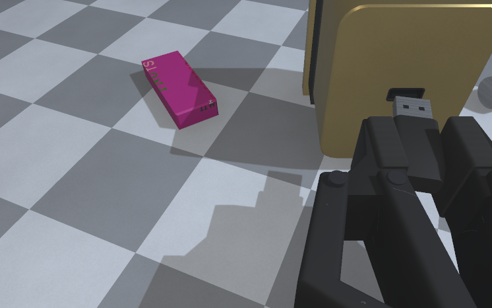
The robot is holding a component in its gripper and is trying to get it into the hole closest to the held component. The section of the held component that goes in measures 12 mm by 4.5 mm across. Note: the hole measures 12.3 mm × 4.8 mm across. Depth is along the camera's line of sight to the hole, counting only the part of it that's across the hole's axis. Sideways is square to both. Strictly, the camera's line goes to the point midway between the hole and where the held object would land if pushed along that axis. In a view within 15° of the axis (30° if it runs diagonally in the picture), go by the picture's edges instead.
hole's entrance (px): (405, 94)
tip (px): (410, 102)
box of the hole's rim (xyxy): [387, 89, 423, 99]
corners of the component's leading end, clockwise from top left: (395, 95), (430, 99), (425, 109), (392, 105)
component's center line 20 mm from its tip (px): (414, 141)
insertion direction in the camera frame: [0.00, -0.74, 0.67]
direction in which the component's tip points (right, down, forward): [0.19, -0.74, 0.64]
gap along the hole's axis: 7 mm
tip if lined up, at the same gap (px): (410, 107)
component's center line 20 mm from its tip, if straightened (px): (427, 141)
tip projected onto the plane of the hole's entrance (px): (405, 90)

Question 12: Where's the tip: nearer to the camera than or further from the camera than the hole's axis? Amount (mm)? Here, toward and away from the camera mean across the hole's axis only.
2 mm nearer

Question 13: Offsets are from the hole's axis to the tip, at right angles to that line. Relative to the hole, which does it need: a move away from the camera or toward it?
away

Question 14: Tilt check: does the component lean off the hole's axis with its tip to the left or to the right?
right

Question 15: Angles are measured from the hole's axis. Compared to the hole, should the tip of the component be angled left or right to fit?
Left.

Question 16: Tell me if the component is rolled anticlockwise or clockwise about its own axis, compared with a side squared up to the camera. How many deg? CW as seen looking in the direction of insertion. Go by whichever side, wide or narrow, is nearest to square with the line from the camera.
20° clockwise

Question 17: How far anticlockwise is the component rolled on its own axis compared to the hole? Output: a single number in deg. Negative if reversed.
0
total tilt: 11°
